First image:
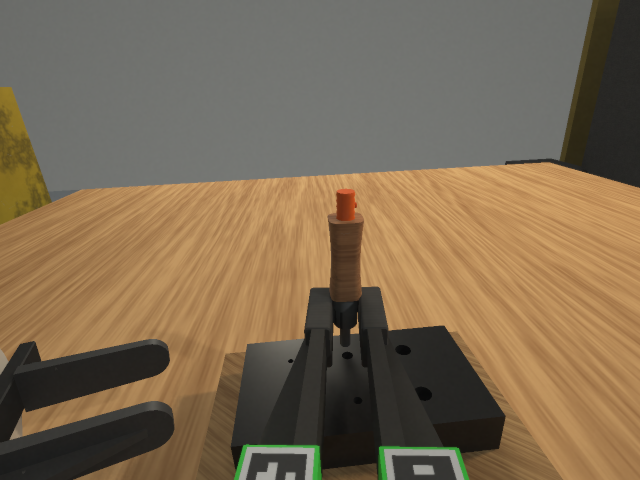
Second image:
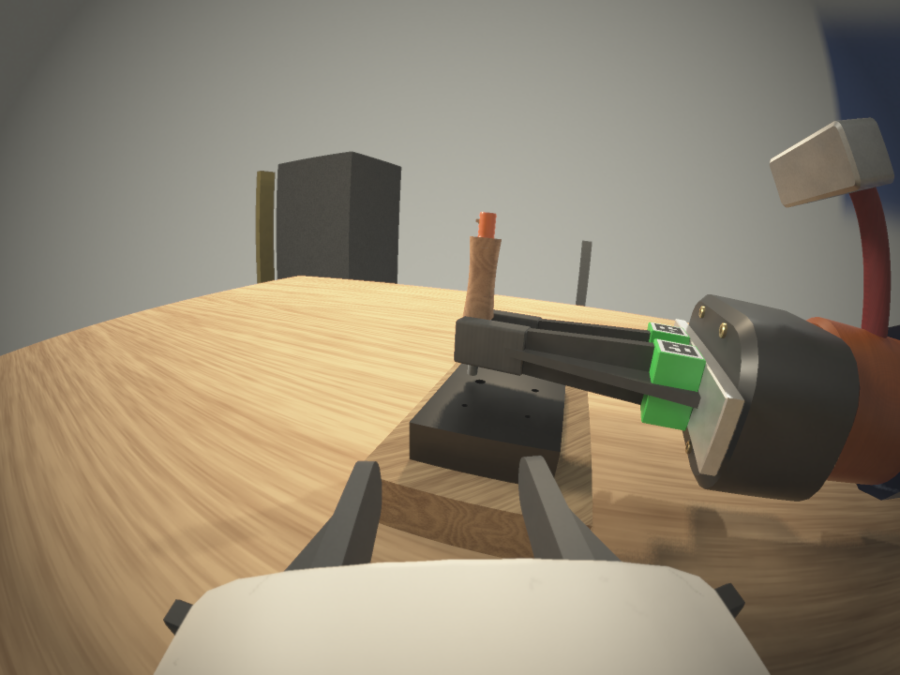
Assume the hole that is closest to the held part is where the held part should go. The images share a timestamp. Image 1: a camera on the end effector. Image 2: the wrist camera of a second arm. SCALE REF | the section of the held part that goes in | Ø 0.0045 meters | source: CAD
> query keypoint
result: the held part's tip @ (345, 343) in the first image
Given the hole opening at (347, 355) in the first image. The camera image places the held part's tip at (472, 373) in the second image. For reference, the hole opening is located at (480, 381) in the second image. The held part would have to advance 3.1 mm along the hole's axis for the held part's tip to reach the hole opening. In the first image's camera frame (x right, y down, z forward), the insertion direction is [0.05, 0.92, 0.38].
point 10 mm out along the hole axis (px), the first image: (346, 336)
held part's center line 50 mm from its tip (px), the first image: (345, 240)
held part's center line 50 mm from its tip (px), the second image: (484, 260)
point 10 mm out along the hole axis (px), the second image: (482, 360)
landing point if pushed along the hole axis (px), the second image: (471, 380)
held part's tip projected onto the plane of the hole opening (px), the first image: (345, 349)

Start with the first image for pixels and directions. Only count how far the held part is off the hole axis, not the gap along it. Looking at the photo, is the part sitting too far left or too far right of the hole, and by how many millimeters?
Too far left, 1 mm

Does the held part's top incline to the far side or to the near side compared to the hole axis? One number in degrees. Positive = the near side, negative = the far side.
1

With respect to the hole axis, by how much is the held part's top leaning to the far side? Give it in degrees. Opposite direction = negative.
-1

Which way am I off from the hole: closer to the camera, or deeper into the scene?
Deeper into the scene.

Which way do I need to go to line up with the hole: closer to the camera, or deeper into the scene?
Closer to the camera.

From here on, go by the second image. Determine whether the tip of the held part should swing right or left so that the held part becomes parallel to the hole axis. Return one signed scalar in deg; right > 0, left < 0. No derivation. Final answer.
2

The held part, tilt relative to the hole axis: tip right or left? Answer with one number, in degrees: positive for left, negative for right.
2
